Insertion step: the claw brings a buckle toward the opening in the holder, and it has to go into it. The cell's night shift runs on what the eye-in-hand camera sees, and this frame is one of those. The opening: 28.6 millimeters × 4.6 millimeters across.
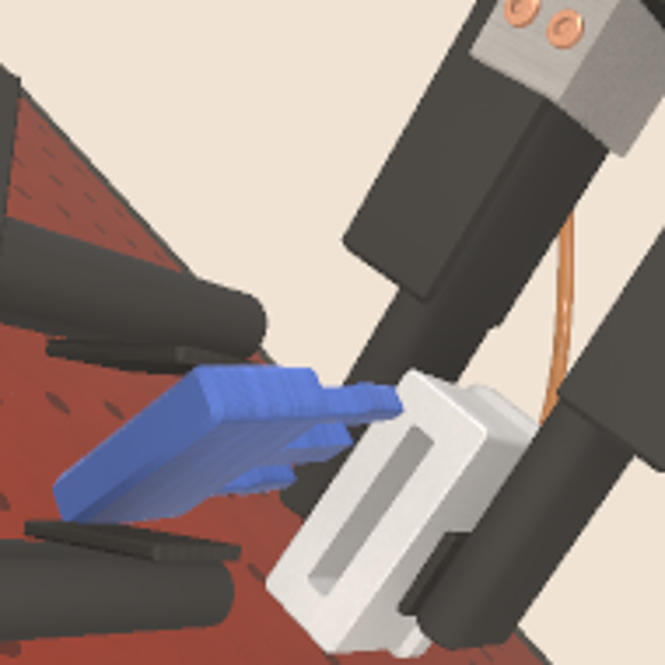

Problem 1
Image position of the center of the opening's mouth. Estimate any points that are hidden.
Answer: (368, 512)
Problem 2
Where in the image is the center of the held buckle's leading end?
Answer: (336, 439)
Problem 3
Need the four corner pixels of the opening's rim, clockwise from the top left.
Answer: (413, 422), (435, 441), (324, 599), (305, 579)
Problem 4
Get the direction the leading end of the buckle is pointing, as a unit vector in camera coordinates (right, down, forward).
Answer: [0.62, -0.07, 0.78]
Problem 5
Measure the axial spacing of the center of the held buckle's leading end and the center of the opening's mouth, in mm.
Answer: 5
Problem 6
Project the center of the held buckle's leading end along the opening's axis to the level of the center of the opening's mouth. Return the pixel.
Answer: (354, 443)
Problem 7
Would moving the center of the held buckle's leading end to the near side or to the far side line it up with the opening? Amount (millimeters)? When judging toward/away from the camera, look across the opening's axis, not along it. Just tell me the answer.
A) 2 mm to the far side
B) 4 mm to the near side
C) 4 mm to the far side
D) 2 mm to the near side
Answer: B
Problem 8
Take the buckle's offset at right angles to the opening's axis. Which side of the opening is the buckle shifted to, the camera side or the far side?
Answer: The far side, 4 mm.
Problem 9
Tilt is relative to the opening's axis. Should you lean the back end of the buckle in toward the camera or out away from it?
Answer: toward
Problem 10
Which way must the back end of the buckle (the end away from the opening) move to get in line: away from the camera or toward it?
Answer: Toward it
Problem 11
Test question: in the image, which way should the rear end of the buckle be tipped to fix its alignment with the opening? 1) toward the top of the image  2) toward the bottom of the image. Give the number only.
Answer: 1
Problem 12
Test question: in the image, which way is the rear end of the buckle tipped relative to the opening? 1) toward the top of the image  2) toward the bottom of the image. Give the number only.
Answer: 2
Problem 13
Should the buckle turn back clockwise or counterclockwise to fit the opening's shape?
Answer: counterclockwise
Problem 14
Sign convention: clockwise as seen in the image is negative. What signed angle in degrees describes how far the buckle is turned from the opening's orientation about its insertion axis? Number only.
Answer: -29
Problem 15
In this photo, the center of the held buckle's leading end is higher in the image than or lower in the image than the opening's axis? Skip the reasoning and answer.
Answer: higher
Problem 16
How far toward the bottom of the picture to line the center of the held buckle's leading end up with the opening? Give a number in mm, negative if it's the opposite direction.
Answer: +10
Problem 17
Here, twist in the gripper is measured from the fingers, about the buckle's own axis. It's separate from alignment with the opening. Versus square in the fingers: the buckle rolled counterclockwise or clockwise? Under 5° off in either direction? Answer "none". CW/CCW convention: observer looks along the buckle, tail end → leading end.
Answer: counterclockwise
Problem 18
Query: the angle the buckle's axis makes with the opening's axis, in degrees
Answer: 12
